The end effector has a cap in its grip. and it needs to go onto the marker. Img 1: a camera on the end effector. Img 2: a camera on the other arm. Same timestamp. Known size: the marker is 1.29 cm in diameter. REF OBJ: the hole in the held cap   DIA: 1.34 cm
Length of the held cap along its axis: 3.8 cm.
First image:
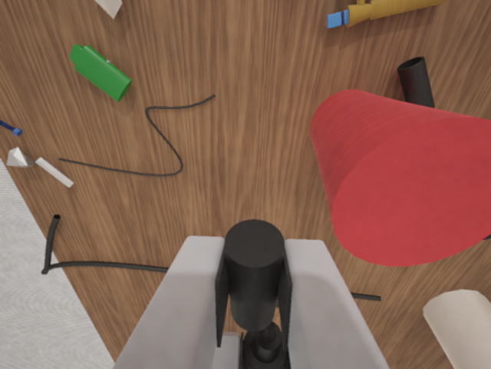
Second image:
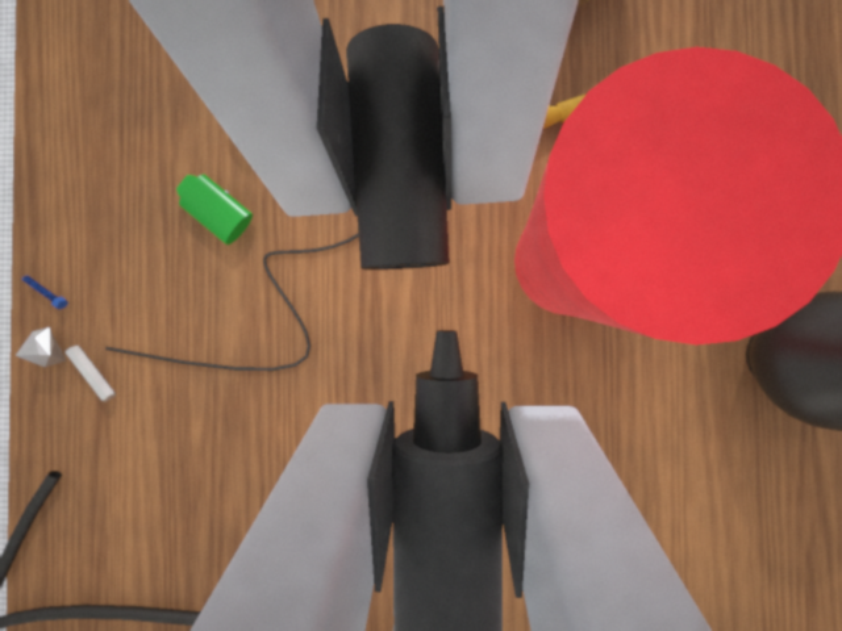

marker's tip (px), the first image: (270, 325)
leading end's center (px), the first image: (252, 307)
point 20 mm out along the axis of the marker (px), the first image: (275, 298)
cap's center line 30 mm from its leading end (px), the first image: (253, 259)
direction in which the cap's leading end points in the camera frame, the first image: [0.01, 0.79, 0.61]
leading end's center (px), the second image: (405, 267)
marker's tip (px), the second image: (446, 330)
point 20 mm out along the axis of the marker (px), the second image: (446, 221)
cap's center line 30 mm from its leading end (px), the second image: (395, 100)
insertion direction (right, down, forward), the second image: [0.01, 1.00, 0.04]
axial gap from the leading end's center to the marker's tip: 12 mm
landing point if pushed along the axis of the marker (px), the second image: (405, 330)
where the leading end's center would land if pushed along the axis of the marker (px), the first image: (251, 322)
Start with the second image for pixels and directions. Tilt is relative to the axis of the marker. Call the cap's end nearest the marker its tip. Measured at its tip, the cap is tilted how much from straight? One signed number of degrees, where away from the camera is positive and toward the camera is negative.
+2°
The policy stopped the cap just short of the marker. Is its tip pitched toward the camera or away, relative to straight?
Its tip is pitched away from the camera.
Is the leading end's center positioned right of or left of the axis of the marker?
left
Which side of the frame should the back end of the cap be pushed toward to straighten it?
Right
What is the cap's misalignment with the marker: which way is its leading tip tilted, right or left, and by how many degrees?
Right, 3 degrees
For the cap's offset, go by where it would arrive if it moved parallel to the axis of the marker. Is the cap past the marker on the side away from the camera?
Yes
